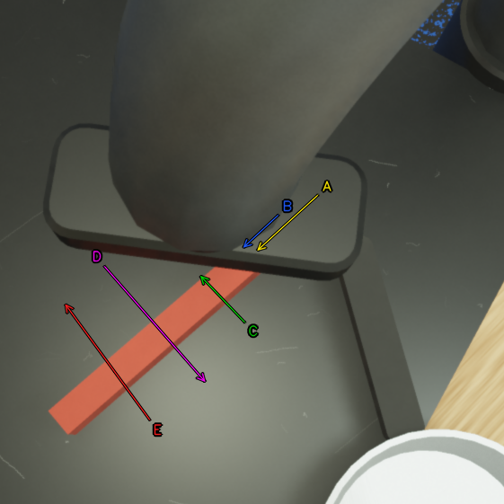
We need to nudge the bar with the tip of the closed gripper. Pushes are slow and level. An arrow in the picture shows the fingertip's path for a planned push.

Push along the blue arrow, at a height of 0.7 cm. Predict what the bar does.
It slides along with almost no turn.
